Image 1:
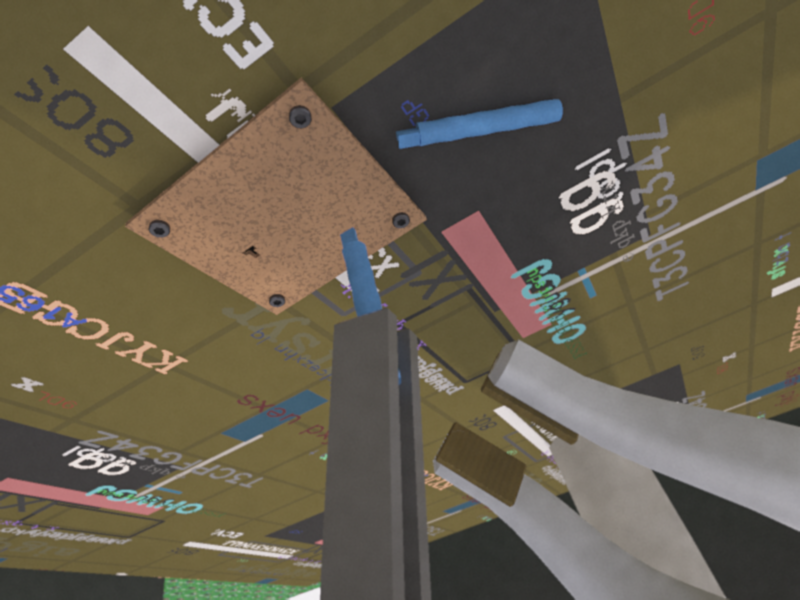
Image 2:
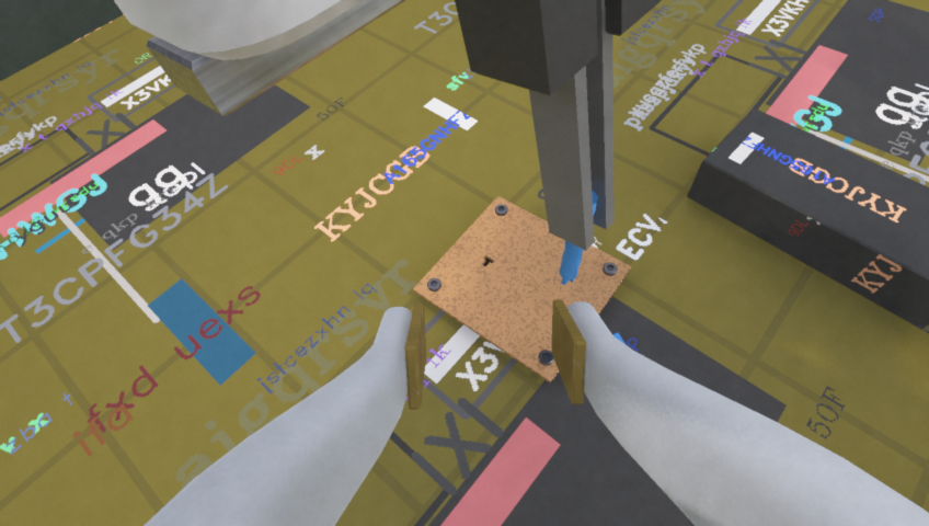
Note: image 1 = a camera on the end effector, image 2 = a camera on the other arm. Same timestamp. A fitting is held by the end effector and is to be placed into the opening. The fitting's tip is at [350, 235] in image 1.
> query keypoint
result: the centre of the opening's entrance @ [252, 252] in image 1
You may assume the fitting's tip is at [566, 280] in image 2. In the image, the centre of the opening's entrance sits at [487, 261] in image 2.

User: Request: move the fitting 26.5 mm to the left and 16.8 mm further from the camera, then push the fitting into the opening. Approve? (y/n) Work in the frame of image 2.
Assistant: No. Turn the fitting 5° anticlockwise, as seen from its back end. Then make that move, and slide it straight in.
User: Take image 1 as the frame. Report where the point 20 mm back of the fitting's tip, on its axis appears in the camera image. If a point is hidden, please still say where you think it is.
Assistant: [366, 298]
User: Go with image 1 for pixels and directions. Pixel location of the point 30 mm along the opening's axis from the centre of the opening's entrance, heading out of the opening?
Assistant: [254, 341]
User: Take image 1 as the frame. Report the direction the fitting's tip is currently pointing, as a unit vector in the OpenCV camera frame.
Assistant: [-0.23, -0.74, 0.63]
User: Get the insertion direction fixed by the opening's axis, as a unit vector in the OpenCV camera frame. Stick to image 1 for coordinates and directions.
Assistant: [-0.20, -0.76, 0.62]
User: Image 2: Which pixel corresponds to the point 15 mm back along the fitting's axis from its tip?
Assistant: [572, 254]
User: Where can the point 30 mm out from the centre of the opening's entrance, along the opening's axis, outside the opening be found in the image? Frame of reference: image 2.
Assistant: [483, 209]
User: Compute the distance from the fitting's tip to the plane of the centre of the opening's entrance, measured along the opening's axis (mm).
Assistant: 16.9 mm
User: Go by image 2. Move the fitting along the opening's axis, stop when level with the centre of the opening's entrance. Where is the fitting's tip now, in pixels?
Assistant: [561, 306]
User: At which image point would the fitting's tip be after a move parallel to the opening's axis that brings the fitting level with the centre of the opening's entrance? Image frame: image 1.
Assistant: [341, 189]
